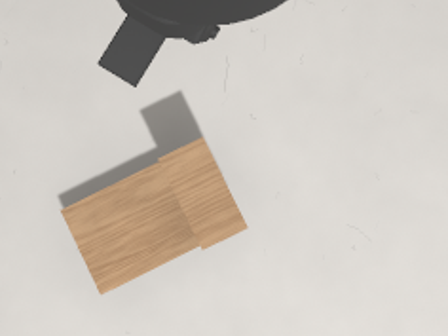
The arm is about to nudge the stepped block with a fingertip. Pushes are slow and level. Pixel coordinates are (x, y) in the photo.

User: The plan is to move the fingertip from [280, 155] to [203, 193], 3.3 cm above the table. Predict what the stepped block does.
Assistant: It slides along with almost no turn.
